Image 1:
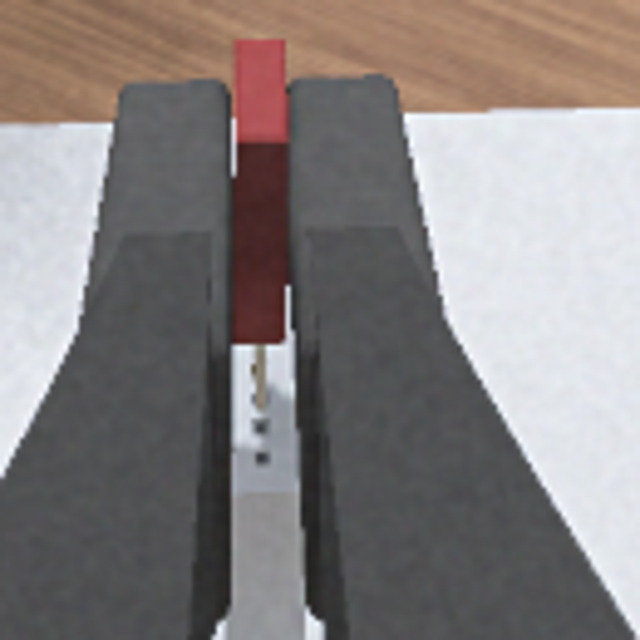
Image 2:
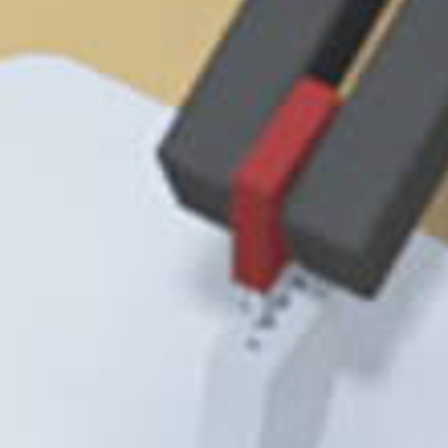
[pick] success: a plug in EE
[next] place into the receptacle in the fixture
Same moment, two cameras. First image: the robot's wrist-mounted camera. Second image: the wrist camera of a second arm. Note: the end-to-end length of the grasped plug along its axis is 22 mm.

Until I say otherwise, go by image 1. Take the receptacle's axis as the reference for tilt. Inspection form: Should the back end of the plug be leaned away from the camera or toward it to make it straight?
The back end should be leaned 4.3° toward the camera.
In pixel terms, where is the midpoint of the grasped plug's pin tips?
(259, 366)
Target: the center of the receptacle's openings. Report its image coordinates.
(260, 412)
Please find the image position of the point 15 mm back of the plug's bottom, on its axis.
(259, 181)
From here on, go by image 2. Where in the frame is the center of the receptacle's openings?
(276, 311)
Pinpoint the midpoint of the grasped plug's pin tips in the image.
(279, 284)
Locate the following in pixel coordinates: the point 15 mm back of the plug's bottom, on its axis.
(284, 185)
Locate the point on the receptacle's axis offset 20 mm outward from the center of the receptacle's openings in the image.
(296, 169)
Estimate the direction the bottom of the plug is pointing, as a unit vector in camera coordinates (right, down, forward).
[0.07, 0.48, 0.87]
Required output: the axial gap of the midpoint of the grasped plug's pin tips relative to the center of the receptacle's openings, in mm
4.0
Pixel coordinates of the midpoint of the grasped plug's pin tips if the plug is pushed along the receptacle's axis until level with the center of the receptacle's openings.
(275, 312)
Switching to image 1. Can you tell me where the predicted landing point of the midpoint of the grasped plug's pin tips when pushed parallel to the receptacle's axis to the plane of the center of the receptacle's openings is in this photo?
(260, 411)
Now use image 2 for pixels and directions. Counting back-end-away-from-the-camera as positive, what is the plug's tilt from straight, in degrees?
-3.5 degrees
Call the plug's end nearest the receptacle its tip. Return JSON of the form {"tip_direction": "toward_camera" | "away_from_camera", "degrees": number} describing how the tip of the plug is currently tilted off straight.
{"tip_direction": "away_from_camera", "degrees": 3.5}
